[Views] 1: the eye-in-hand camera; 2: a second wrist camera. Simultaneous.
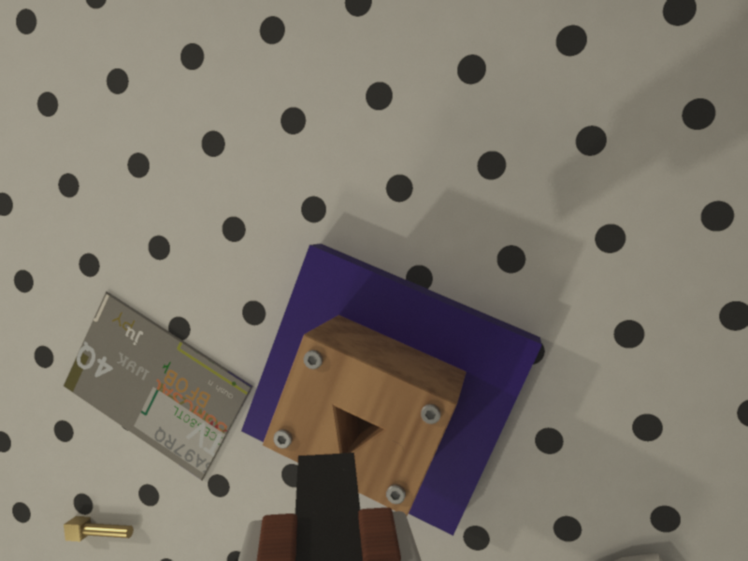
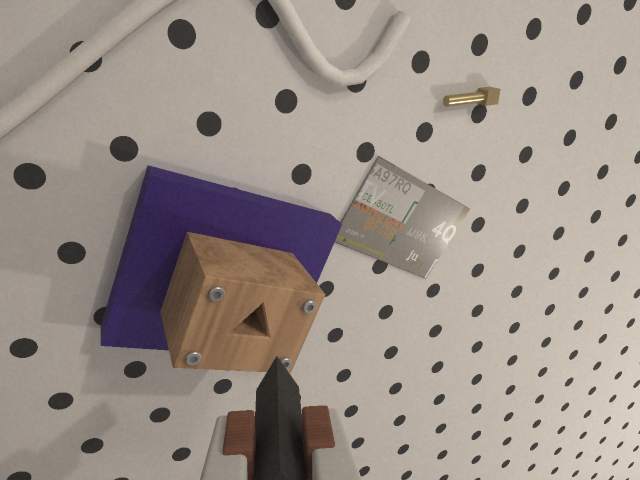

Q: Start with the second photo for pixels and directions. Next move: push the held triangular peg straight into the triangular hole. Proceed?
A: No. Tilt the held triangular peg's rear end 14 degrees right and 16 degrees away from the camera, pivoting on its leading end. Twist it 21 degrees clockwise, as seen from its rear end. Move the held triangular peg 0.6 mm right and 0.7 mm towards the camera. Then push it straight in.

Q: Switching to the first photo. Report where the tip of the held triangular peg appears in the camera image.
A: [326, 467]

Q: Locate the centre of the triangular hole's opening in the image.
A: [353, 431]

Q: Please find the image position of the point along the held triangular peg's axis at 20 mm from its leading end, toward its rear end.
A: [328, 520]

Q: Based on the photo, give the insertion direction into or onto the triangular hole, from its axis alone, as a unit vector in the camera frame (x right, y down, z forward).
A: [0.21, -0.12, 0.97]

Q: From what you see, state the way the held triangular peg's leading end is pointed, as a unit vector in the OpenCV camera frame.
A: [-0.10, -0.28, 0.95]

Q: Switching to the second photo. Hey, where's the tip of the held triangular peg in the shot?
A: [277, 376]

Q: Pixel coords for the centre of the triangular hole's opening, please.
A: [253, 325]

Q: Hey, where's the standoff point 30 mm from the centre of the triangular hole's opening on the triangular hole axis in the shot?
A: [281, 380]

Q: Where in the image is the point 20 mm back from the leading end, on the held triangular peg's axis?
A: [278, 418]

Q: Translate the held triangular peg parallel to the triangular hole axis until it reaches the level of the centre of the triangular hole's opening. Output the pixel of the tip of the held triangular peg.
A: [253, 327]

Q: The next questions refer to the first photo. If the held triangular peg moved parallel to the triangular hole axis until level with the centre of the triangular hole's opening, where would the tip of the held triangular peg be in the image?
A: [354, 429]

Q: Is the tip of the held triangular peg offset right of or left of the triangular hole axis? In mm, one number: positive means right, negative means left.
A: 0.4

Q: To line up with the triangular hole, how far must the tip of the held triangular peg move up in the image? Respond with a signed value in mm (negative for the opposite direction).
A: -0.8

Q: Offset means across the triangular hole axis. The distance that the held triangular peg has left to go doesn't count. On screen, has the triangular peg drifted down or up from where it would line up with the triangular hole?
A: Up
